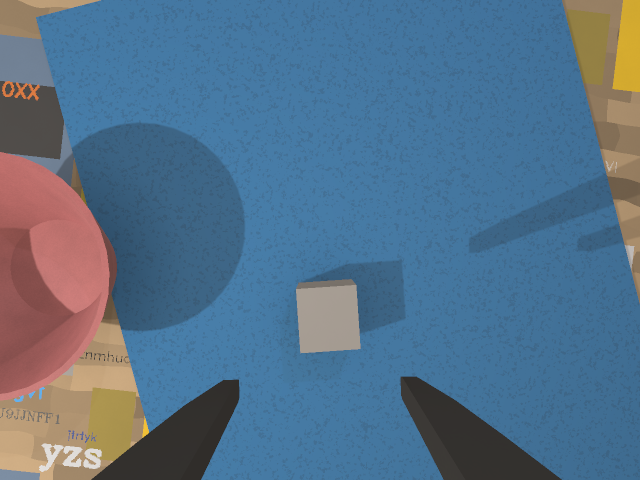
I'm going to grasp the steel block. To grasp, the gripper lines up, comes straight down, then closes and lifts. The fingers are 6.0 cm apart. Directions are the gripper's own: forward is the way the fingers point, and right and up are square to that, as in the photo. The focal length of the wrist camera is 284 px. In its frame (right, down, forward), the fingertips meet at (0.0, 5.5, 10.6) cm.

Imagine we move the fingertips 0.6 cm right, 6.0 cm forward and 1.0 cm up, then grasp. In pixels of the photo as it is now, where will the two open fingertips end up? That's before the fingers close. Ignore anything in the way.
(278, 316) and (381, 315)

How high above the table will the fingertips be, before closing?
3.0 cm

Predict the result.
The fingers miss it, and close on air.

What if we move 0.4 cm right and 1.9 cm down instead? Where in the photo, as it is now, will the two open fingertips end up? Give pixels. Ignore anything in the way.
(250, 438) and (411, 435)

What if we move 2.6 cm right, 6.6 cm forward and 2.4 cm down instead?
(313, 369) and (412, 367)

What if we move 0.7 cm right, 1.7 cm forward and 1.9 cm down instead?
(266, 411) and (405, 409)

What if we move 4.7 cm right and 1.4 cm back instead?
(371, 409) and (556, 405)

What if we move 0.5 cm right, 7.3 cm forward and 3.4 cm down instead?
(280, 380) and (375, 378)

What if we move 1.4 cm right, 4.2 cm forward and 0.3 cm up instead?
(288, 339) and (403, 337)

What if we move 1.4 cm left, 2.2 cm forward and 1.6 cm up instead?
(220, 327) and (354, 325)
